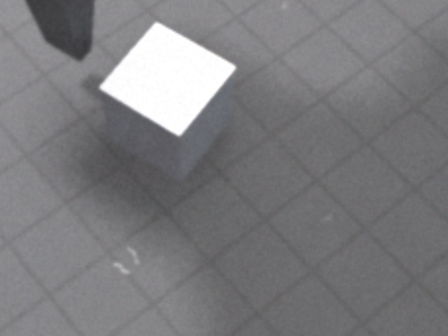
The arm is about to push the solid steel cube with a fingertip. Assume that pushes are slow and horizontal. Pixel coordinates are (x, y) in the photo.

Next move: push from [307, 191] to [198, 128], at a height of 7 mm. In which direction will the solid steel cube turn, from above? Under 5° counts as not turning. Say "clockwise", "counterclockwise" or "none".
none
